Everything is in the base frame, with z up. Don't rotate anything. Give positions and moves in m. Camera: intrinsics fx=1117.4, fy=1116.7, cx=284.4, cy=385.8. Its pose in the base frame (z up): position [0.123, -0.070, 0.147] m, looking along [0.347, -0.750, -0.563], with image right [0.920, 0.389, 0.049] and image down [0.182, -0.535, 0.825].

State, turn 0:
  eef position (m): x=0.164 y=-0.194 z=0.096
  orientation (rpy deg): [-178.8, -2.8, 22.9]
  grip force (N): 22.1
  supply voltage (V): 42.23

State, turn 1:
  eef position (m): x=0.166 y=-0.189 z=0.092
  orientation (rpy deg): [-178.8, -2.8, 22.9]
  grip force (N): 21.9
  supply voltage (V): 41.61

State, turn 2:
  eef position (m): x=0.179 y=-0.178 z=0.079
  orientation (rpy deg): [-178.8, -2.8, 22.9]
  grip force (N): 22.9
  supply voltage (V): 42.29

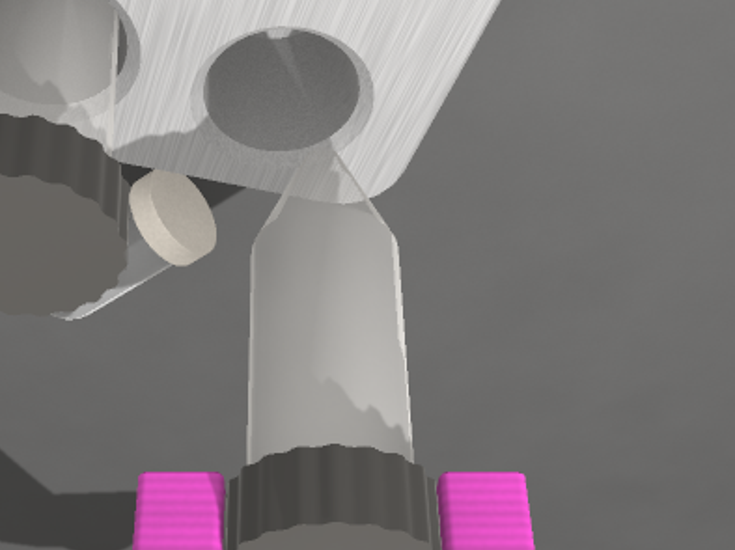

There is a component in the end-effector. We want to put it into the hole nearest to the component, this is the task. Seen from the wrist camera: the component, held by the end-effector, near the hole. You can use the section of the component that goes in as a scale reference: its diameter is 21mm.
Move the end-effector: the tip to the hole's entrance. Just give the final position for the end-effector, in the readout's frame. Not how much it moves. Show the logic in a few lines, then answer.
Now at x=0.179 y=-0.178 z=0.079
Move by x=-0.008 y=0.003 z=-0.006
x: 0.179 - 0.008 = 0.171
y: -0.178 + 0.003 = -0.175
z: 0.079 - 0.006 = 0.073
So: x=0.171 y=-0.175 z=0.073
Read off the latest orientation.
[-178.8, -2.8, 22.9]
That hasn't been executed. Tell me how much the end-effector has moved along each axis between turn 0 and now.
x=0.015 y=0.016 z=-0.017
